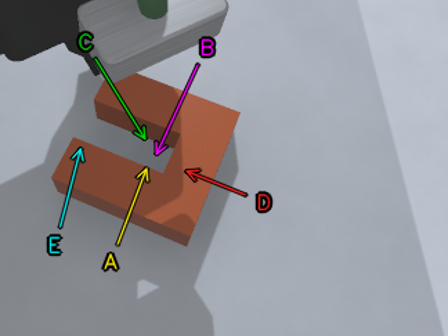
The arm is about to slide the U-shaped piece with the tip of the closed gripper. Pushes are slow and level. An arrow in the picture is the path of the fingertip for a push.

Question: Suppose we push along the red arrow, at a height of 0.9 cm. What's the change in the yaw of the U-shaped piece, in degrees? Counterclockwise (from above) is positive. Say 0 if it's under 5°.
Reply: 0
